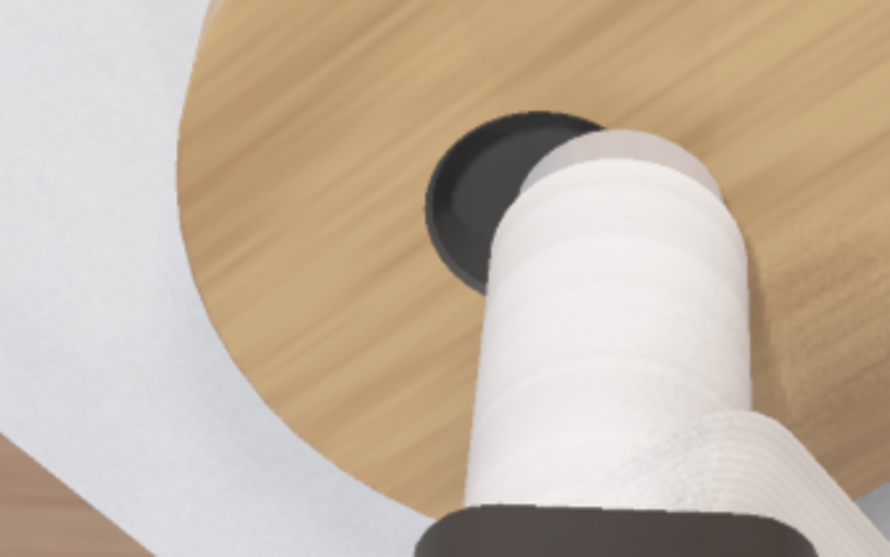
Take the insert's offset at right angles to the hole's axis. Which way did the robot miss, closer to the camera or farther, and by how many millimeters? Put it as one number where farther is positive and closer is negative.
-1.8 mm
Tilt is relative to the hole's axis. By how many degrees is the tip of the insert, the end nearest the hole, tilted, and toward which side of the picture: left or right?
2° to the right
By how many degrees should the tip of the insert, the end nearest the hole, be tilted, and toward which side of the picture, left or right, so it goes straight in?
2° to the left
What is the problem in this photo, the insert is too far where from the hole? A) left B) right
B
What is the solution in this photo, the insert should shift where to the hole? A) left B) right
A
